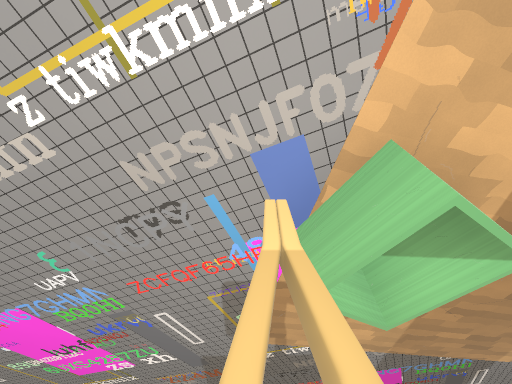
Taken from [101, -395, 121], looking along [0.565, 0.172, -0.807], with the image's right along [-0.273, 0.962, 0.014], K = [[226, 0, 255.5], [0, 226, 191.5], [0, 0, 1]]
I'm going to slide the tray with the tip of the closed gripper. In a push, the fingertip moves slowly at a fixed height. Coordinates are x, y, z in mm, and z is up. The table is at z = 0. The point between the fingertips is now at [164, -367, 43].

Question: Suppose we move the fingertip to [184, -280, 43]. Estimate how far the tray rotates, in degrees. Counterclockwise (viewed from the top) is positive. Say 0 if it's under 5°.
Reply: 0
